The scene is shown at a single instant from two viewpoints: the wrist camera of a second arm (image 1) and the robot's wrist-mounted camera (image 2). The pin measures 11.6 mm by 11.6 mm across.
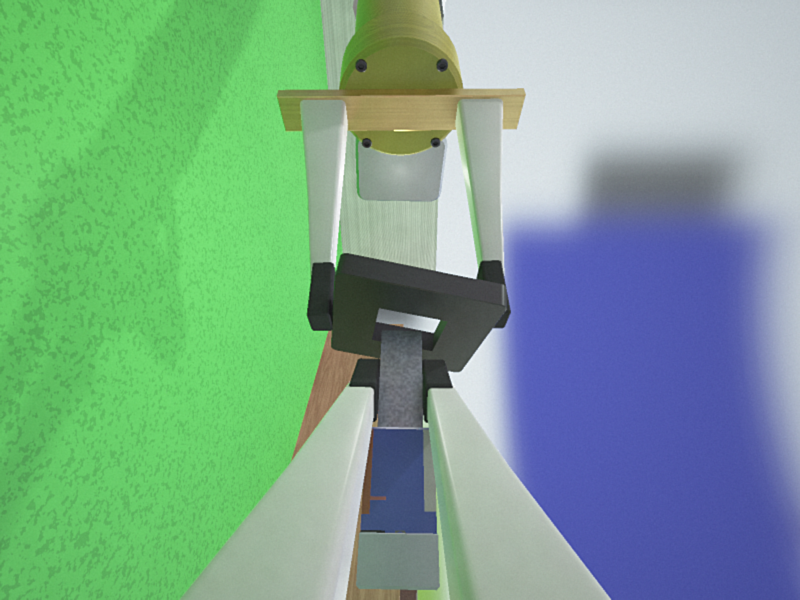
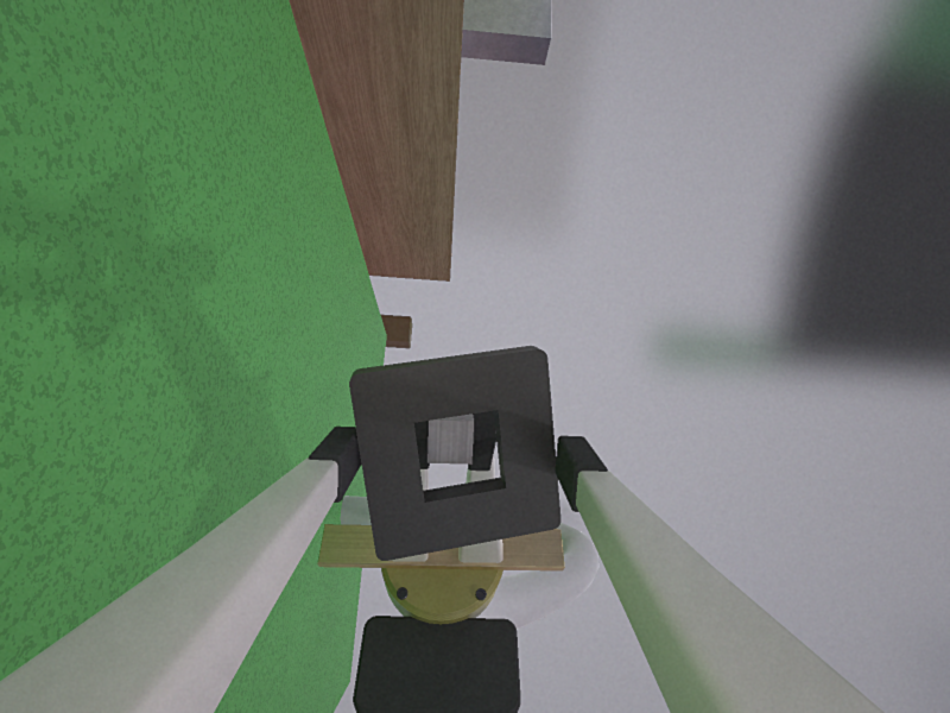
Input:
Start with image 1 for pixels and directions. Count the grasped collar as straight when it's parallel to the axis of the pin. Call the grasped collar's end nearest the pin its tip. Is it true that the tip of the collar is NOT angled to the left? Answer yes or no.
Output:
no
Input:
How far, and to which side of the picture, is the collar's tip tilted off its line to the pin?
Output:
6° to the left
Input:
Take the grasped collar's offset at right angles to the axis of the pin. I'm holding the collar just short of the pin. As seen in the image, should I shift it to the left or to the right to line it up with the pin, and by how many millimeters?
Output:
To the left, 2 mm
